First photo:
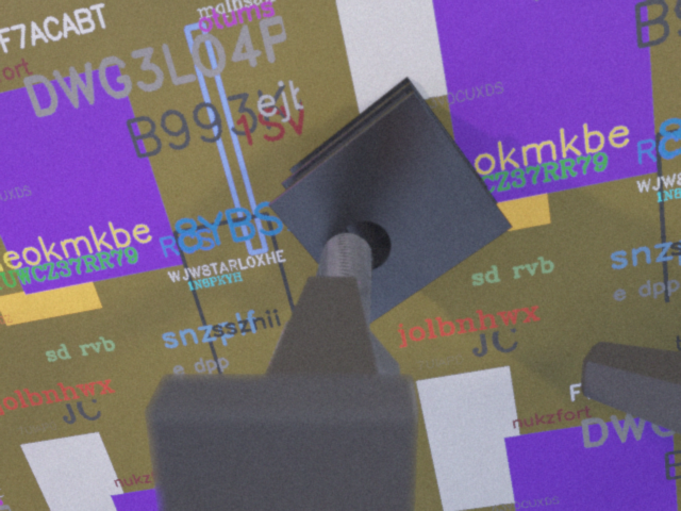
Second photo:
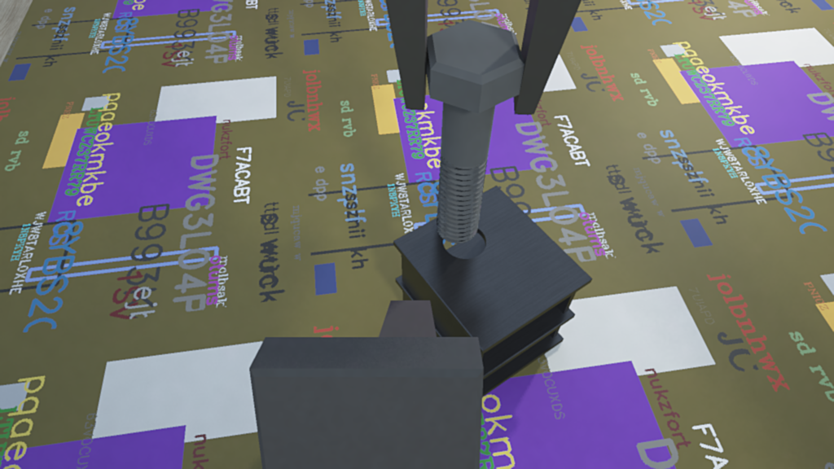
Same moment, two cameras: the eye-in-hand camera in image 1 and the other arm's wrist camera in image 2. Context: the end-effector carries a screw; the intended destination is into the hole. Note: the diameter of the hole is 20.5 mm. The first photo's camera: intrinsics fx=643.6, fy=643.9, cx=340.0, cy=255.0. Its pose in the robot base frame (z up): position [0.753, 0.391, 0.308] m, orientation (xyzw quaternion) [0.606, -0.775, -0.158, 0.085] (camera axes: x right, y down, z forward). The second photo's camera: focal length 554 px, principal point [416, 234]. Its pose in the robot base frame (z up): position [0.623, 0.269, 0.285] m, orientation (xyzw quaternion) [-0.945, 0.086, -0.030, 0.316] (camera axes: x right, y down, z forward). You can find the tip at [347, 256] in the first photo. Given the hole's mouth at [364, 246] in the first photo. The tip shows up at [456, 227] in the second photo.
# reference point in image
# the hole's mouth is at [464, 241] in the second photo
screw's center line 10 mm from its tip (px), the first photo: [346, 265]
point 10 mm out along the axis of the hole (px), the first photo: [364, 255]
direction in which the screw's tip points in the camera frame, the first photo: [0.06, -0.35, 0.94]
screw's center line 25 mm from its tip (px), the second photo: [460, 193]
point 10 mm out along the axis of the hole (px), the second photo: [466, 228]
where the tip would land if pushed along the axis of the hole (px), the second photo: [456, 229]
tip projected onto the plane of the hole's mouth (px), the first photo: [347, 255]
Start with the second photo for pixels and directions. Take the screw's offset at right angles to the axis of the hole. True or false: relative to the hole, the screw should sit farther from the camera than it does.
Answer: False
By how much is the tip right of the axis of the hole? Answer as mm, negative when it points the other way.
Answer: -4
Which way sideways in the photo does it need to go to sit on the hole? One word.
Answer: right
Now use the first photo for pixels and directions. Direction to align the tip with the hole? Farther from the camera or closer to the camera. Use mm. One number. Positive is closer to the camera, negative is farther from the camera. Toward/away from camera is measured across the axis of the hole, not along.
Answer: 5
